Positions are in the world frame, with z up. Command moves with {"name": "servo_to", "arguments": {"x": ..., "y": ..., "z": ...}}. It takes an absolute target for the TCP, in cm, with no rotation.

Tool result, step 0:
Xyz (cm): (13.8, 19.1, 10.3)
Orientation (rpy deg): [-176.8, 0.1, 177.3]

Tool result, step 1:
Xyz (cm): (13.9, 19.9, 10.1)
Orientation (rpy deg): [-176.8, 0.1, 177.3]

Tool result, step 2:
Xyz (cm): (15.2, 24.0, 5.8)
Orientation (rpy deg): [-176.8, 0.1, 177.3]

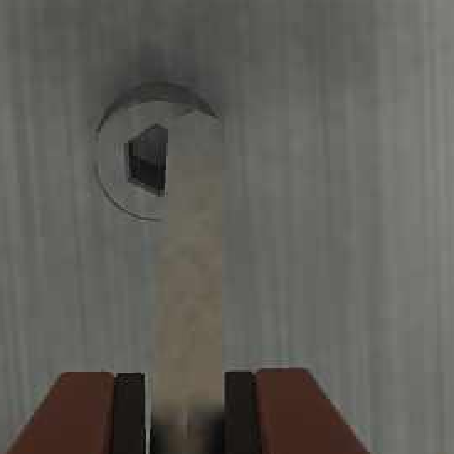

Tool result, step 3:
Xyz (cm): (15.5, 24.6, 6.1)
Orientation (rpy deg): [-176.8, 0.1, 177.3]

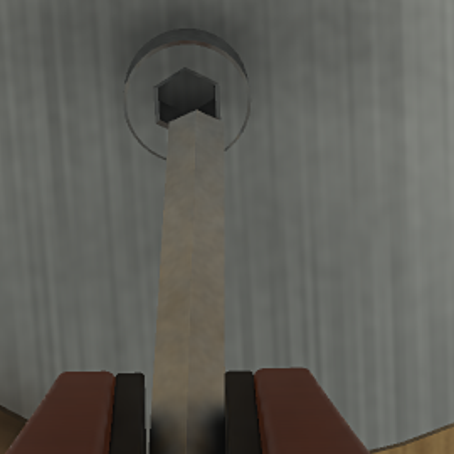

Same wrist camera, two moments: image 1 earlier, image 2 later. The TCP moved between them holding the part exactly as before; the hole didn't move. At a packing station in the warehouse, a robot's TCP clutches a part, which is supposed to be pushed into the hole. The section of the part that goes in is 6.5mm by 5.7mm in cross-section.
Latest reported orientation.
[-176.8, 0.1, 177.3]

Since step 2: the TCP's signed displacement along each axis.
(0.3, 0.6, 0.3)
